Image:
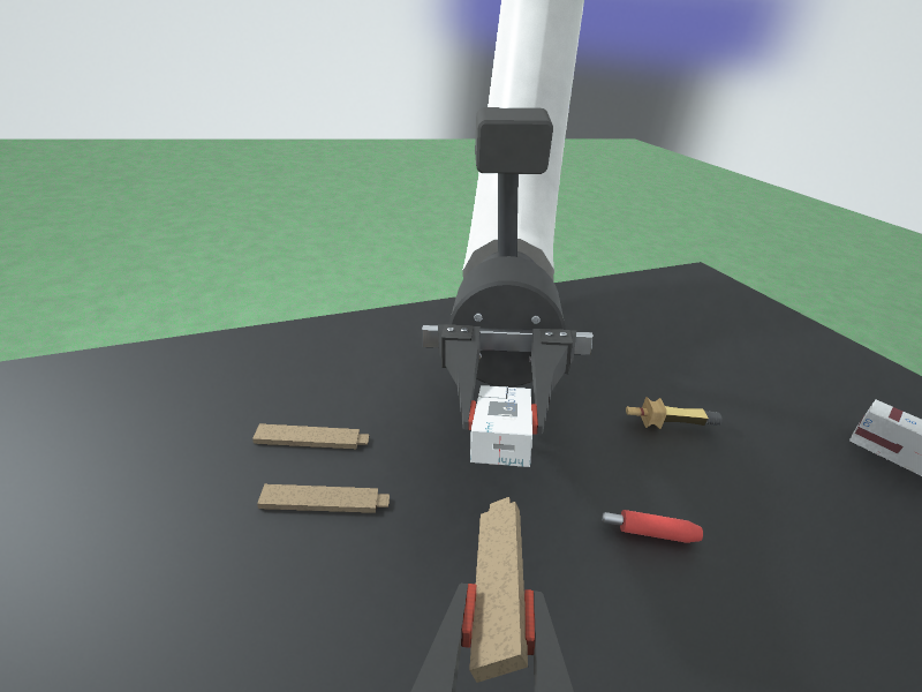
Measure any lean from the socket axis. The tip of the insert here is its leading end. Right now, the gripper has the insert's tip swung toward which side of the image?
Left
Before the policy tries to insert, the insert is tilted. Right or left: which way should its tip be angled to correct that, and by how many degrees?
Right, 2 degrees
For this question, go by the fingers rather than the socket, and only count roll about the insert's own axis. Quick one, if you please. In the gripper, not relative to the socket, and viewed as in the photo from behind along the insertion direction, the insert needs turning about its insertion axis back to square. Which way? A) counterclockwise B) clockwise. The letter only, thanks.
B
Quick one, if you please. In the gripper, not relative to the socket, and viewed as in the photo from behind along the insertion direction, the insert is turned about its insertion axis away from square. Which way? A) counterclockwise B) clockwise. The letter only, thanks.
A
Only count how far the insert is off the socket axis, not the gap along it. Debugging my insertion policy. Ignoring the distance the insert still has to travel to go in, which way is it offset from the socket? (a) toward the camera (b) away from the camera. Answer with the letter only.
b
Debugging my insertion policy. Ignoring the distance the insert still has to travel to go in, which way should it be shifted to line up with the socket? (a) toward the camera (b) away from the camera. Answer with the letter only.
a
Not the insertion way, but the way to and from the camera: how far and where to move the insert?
4 mm closer to the camera
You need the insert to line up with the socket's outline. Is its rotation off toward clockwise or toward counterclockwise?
It's off toward counterclockwise.
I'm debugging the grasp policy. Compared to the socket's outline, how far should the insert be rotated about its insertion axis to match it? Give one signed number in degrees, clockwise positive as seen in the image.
27°
